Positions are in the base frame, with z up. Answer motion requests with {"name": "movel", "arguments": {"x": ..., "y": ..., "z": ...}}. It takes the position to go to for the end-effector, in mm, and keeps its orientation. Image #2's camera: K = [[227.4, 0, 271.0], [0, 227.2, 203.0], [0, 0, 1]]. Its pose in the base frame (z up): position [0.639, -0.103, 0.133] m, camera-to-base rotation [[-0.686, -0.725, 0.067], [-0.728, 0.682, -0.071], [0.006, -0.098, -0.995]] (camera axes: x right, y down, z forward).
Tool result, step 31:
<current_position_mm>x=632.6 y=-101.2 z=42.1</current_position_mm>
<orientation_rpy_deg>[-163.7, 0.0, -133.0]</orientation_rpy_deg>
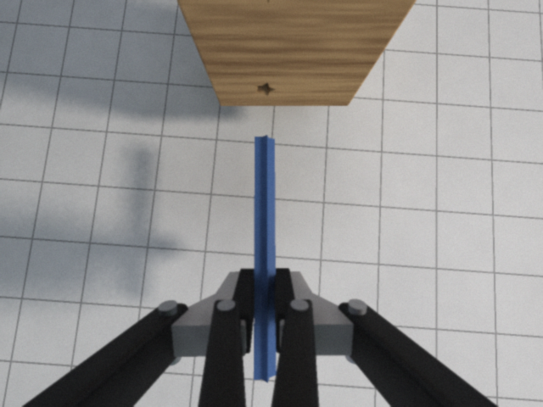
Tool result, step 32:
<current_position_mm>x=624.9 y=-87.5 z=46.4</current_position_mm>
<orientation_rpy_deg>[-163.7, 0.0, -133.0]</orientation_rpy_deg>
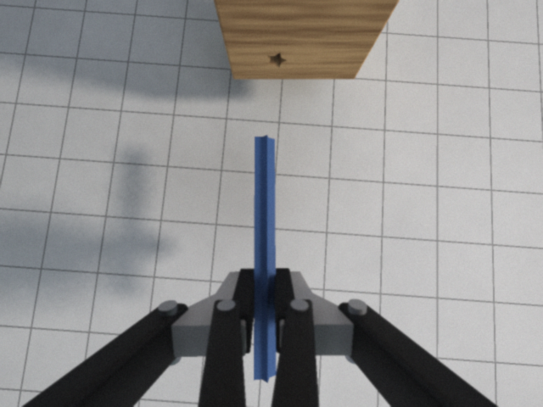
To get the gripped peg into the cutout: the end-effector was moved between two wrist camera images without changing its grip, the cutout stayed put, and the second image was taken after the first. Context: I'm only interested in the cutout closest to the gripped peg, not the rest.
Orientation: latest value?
[-163.7, 0.0, -133.0]

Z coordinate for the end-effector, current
46.4 mm

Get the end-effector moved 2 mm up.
{"name": "movel", "arguments": {"x": 624.9, "y": -87.5, "z": 48.4}}
